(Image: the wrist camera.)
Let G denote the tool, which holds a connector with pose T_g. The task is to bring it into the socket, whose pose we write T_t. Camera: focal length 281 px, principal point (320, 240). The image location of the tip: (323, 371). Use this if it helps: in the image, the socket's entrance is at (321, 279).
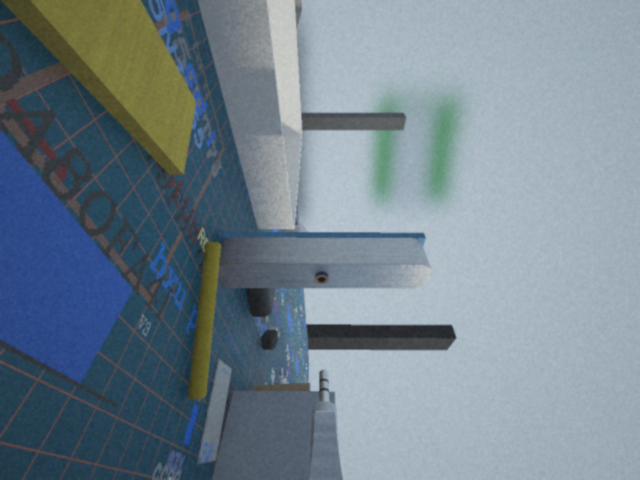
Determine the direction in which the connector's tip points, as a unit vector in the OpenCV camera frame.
[0.00, -0.49, 0.87]
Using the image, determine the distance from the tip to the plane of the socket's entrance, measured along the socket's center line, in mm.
43.3
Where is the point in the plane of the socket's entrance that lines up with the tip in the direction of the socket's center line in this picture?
(323, 280)
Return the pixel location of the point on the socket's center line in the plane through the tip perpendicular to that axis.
(321, 370)
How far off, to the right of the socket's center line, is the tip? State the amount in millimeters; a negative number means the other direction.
+0.8
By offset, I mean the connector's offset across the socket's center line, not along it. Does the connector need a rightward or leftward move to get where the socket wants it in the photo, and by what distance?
Leftward, 0.8 mm
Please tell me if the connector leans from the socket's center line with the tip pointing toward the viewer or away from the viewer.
away
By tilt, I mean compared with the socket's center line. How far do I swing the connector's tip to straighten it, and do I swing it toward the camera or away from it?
14°, toward the camera
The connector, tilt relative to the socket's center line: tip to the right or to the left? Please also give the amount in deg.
0°
